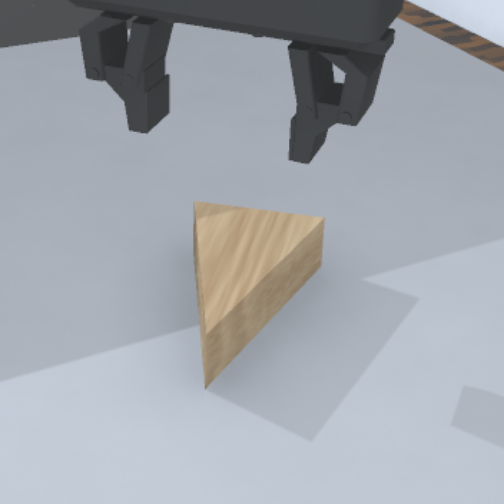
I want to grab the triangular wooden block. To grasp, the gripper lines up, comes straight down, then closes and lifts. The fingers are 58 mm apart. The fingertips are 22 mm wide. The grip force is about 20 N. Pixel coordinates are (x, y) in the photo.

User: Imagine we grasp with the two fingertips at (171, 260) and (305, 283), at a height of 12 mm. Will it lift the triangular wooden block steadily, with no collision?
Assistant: Yes
